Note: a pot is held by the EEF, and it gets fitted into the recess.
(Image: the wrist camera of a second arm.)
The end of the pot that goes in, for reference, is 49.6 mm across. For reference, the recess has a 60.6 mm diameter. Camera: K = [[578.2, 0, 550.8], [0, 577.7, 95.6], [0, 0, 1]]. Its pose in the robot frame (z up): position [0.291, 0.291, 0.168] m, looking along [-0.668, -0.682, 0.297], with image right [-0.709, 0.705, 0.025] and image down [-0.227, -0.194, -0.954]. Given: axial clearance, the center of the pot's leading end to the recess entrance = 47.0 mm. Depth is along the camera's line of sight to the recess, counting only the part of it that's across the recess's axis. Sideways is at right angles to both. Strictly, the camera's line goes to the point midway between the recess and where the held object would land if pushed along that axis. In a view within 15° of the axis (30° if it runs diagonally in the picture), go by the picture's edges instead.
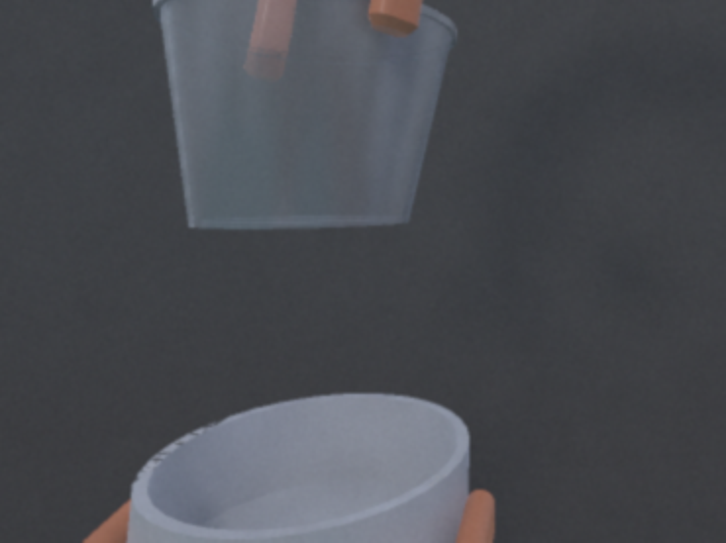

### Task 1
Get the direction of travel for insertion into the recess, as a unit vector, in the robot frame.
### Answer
[-0.12, -0.09, -0.99]

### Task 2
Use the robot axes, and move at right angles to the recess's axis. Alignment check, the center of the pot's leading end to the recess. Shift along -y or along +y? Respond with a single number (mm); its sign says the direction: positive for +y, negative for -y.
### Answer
15.1

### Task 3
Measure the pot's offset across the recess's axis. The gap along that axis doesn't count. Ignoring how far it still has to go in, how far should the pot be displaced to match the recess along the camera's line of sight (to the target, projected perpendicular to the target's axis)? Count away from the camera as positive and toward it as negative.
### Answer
-14.3 mm

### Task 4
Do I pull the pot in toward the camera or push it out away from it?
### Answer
Pull it in toward the camera, 14.3 mm.

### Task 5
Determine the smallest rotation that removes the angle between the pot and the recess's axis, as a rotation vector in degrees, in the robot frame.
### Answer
[-1, 0, 0]

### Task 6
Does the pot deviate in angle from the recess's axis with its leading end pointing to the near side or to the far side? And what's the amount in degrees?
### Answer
1° to the near side

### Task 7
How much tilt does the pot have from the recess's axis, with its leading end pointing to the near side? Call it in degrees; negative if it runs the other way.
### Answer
1

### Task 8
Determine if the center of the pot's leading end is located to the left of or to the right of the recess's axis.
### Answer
Left
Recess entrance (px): (316, 447)
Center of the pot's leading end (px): (305, 223)
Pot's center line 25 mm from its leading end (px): (312, 123)
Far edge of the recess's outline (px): (317, 399)
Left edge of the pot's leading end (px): (190, 225)
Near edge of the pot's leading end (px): (303, 228)
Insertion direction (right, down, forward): [0.00, 0.99, -0.15]
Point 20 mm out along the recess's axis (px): (322, 350)
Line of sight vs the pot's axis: 88°
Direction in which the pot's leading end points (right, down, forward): [0.00, 0.99, -0.17]
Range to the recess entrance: 15.5 cm
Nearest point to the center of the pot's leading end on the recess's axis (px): (329, 226)
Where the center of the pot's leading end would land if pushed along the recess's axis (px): (292, 426)
